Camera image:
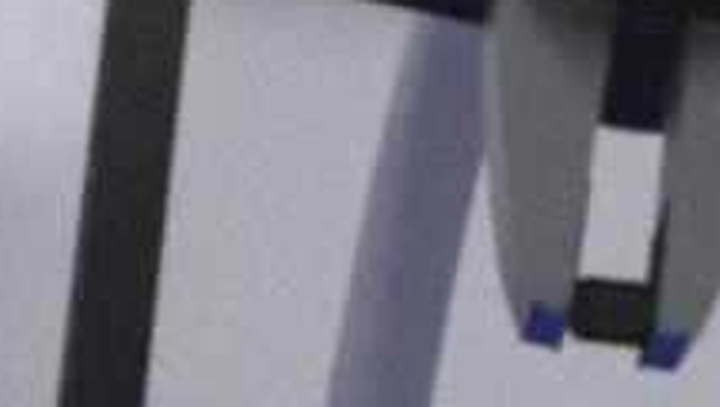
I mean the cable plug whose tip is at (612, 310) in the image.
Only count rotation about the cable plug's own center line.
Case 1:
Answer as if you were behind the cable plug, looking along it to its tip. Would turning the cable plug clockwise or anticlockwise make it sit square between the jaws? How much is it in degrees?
5° anticlockwise

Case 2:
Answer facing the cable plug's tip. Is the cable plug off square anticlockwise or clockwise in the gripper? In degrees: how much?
5° anticlockwise

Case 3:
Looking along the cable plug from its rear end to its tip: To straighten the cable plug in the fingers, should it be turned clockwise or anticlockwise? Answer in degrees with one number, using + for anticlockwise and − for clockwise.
5
